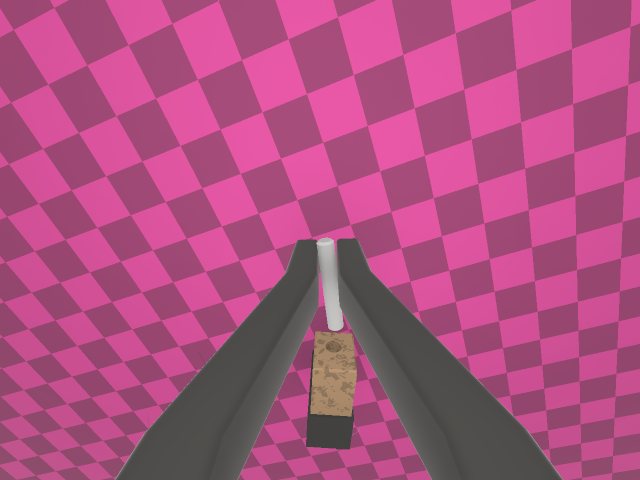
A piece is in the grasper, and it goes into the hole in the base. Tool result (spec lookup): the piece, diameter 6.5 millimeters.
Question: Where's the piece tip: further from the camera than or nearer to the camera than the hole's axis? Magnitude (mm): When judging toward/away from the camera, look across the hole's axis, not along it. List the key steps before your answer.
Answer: Tip at [336, 327], hole at [333, 346]
Gap along the axis ≈ 15.2 mm
Pushed straight in, it lands at [333, 355]
Its miss has a component of 8.5 px nearer to the camera
Scale that way ≈ 1.66 px/mm
Offset = 8.5 / 1.66 = 5.1 mm
Answer: Nearer, 5.1 mm
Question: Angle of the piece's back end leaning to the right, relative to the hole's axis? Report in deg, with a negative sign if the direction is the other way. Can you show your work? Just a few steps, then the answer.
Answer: Tip at [336, 327]
30 mm back along its center line: [327, 262]
If it were straight, that would be at [341, 263]
The difference has a component of 14.0 px to the left
At about 2.64 px/mm, that's 14.0 / 2.64 = 5.3 mm
Its back end leans asin(5.3 / 30) = 10° that way, so its tip points to the right
Answer: -10
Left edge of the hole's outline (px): [325, 345]
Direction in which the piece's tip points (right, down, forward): [0.12, 0.93, 0.35]
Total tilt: 10 degrees
